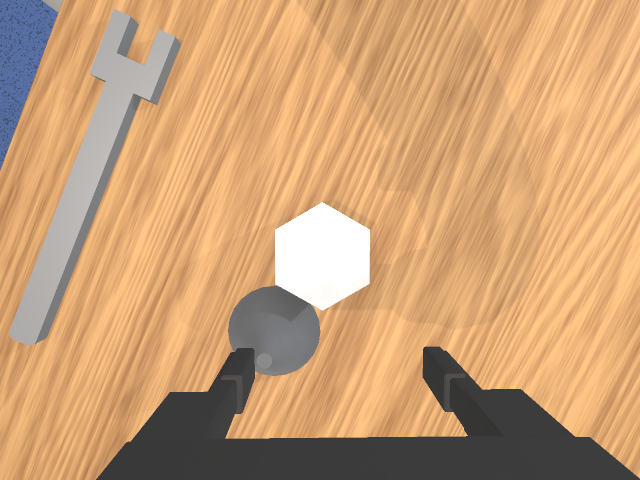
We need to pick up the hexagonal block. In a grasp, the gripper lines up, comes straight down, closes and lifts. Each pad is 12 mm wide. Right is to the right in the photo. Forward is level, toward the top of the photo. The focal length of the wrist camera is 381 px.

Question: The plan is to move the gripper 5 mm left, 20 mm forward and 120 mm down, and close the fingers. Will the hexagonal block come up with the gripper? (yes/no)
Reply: yes

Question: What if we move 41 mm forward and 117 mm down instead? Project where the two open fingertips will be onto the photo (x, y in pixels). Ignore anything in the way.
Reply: (279, 244) and (379, 243)

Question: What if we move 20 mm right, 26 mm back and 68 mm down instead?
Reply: (305, 360) and (422, 359)

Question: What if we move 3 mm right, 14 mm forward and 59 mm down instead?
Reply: (274, 299) and (399, 299)

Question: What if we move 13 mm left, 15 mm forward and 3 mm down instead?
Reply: (225, 327) and (391, 326)

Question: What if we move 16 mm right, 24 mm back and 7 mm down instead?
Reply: (294, 407) and (452, 405)

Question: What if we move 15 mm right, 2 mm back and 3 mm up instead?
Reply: (288, 370) and (458, 368)

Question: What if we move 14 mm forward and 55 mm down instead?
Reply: (269, 301) and (396, 301)

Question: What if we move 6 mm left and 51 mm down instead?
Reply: (258, 327) and (387, 326)
